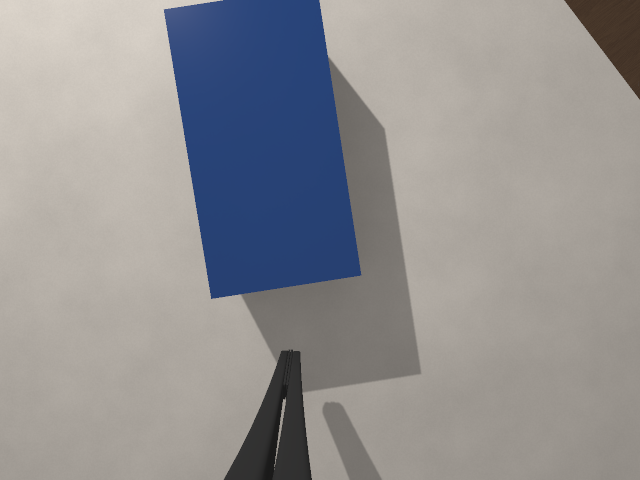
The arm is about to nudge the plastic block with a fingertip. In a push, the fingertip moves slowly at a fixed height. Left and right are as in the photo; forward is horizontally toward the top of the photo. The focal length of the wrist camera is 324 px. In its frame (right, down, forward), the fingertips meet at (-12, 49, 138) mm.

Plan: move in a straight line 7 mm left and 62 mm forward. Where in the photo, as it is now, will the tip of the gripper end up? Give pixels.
(275, 209)

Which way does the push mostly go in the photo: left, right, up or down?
up

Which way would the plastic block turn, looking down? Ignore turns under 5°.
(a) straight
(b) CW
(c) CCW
a

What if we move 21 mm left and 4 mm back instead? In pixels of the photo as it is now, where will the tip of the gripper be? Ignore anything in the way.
(240, 366)

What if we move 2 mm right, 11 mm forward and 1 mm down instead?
(296, 329)

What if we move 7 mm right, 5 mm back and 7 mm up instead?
(307, 375)
